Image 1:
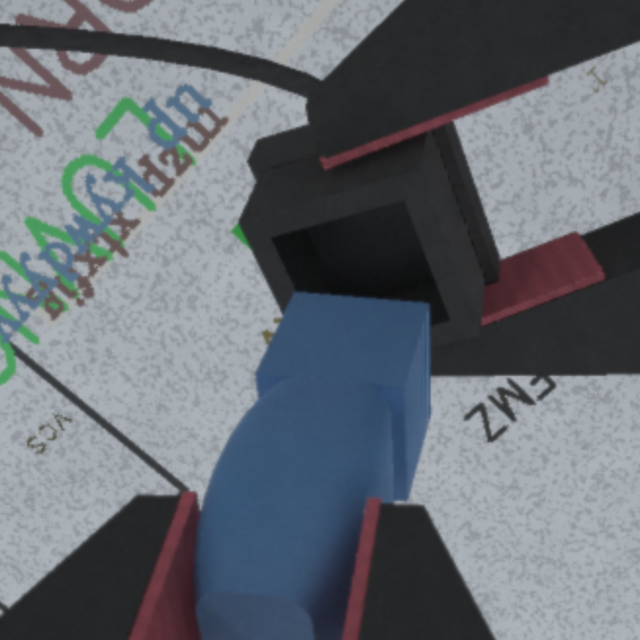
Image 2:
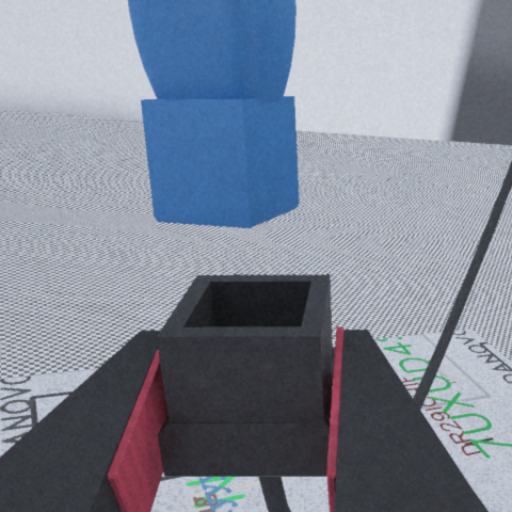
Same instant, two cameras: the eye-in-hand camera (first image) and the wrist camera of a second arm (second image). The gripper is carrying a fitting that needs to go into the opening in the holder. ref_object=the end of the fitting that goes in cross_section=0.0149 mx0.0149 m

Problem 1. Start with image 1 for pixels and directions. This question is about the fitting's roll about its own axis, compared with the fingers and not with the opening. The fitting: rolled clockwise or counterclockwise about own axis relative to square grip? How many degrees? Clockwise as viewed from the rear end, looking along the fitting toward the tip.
0 degrees

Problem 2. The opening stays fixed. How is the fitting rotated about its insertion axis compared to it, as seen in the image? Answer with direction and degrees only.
clockwise 19 degrees

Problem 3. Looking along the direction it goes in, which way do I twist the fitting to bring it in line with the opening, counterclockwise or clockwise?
Twist it 19° counterclockwise.

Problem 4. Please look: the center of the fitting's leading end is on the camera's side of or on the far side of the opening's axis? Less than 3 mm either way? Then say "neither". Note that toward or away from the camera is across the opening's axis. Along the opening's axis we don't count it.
neither

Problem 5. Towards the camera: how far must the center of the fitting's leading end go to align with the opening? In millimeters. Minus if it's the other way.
0.6

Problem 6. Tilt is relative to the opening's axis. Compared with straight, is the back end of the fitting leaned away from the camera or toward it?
Away from the camera

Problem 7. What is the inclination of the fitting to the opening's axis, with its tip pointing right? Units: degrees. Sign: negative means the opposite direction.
4

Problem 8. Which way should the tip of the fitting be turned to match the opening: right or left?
Left

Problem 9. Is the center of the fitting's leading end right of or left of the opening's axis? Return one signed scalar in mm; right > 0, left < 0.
2.3
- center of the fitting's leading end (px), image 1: (366,351)
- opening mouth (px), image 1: (362,280)
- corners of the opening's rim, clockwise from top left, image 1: (270,237), (404,199), (450,321), (325,353)
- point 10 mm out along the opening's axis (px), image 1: (352,322)
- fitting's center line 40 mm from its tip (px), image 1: (272,608)
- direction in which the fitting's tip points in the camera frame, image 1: [0.11, -0.63, 0.77]
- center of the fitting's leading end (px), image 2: (230,215)
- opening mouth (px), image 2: (252,302)
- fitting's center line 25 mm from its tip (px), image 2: (215,27)
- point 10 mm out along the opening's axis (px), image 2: (246,241)
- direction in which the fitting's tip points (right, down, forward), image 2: [0.01, 0.95, 0.31]
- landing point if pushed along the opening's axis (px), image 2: (239,306)
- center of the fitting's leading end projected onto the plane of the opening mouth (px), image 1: (379,288)
